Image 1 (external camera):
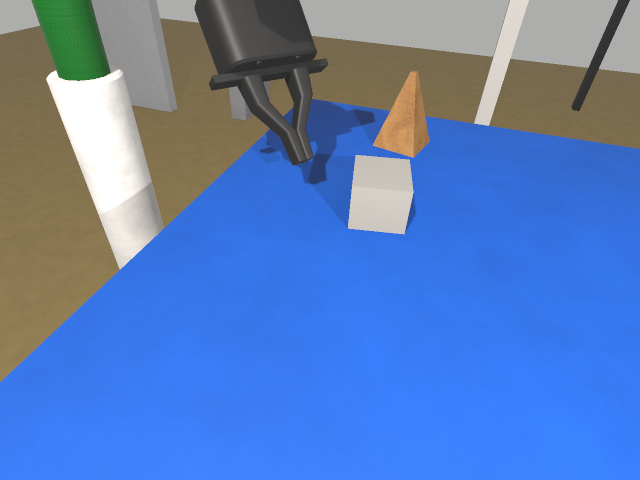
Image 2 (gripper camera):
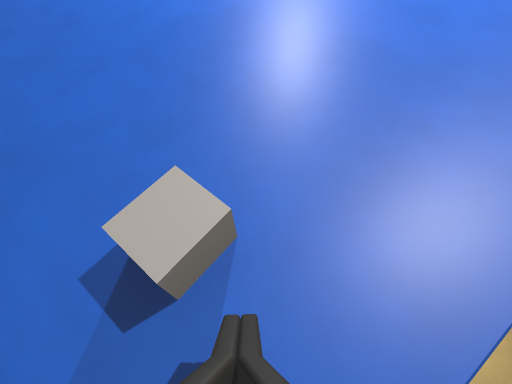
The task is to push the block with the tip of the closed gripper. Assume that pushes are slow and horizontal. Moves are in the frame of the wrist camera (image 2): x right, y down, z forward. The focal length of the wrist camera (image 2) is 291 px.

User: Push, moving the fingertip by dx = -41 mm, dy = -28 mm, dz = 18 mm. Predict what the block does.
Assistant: It slides, and turns clockwise by about 25° (seen from above).
